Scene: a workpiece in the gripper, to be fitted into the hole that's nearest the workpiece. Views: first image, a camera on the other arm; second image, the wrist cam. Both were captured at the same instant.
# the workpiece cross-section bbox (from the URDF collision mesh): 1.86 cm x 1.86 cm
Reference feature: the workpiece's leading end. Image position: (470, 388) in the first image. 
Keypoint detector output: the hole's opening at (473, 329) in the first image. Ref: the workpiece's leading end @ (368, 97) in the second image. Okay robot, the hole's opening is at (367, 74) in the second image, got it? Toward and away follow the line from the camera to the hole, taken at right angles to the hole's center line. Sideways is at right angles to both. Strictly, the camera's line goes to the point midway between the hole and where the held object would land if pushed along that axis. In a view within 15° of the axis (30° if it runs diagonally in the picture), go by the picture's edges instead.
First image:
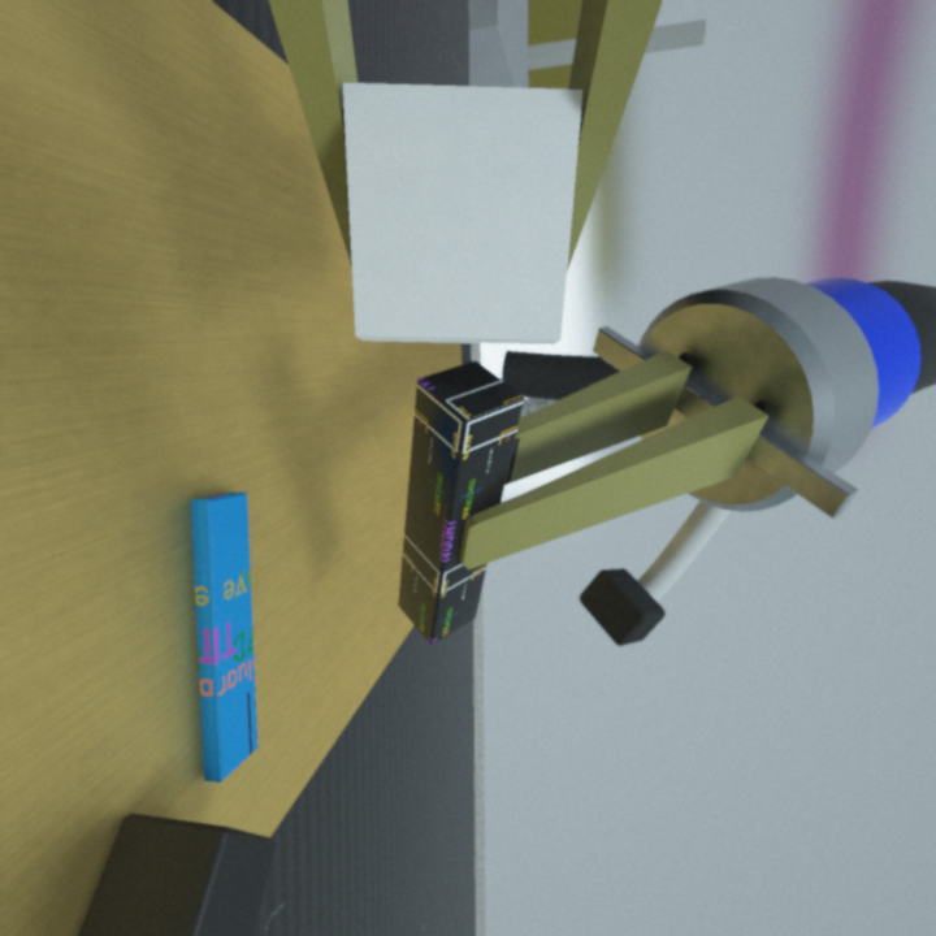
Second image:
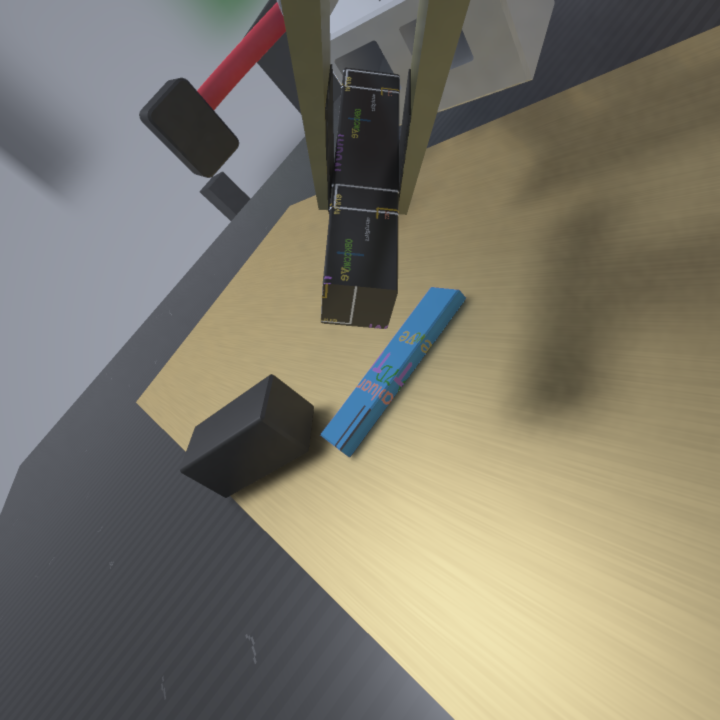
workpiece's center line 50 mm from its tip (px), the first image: (448, 534)
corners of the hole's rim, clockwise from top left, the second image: (333, 60), (375, 39), (402, 88), (361, 105)
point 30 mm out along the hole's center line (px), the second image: (339, 132)
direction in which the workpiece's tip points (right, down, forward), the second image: [0.04, -0.89, 0.46]
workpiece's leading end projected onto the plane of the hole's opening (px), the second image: (382, 68)
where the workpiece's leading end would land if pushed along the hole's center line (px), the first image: (472, 323)
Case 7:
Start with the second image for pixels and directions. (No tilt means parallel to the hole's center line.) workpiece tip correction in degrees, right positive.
13
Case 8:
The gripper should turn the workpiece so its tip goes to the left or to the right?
So the tip goes to the right.
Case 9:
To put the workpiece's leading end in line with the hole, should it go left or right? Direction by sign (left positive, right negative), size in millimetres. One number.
4
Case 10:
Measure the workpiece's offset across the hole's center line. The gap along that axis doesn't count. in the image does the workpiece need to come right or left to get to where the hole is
left
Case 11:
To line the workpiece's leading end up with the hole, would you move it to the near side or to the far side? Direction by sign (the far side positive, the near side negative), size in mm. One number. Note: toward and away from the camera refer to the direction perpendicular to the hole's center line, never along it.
5
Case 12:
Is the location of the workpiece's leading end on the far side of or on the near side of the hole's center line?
near side
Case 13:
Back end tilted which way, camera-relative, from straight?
Toward the camera.
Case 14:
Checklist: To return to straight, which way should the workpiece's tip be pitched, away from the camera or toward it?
The tip should be pitched 10° toward the camera.
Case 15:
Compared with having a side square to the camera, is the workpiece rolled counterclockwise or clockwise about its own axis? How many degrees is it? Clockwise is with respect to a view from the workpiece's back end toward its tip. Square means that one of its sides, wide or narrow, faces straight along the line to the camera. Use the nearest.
clockwise, 4°
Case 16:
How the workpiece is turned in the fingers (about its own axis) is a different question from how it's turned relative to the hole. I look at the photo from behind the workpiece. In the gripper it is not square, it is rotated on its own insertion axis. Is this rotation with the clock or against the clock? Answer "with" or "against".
with
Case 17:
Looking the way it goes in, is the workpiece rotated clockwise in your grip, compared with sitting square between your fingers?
Yes
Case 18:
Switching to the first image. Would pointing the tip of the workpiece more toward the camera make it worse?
Yes
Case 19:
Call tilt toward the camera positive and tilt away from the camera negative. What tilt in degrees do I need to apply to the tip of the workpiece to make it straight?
-16°
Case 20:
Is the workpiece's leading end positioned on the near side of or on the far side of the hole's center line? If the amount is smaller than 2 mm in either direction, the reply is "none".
far side
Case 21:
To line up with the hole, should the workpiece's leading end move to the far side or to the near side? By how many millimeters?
near side, 6 mm
